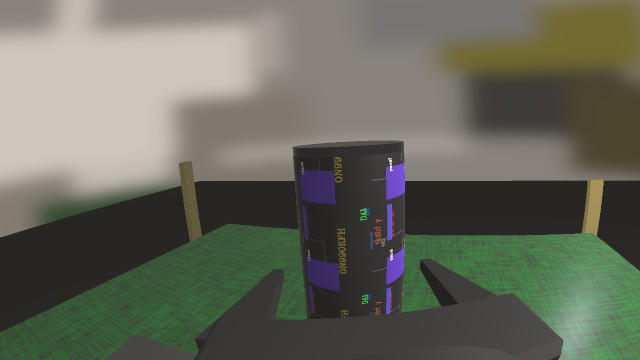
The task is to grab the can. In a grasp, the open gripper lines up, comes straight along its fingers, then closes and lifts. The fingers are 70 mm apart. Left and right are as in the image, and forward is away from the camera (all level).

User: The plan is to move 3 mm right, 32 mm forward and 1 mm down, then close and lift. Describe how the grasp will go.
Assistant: It's held firmly, and lifts cleanly.

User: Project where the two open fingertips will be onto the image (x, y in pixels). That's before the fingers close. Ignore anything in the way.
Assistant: (294, 251) and (409, 243)

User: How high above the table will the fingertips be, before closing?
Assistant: 60 mm

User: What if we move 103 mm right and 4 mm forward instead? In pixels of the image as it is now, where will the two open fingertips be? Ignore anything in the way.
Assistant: (472, 252) and (561, 236)

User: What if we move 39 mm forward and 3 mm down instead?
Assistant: (291, 250) and (401, 243)

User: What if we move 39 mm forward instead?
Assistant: (290, 245) and (401, 238)

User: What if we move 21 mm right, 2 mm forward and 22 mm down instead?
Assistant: (328, 306) and (452, 293)

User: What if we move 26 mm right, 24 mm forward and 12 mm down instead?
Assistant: (333, 270) and (446, 260)

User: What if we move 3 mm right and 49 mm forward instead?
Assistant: (296, 239) and (401, 233)

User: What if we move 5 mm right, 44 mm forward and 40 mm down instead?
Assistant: (304, 295) and (405, 287)
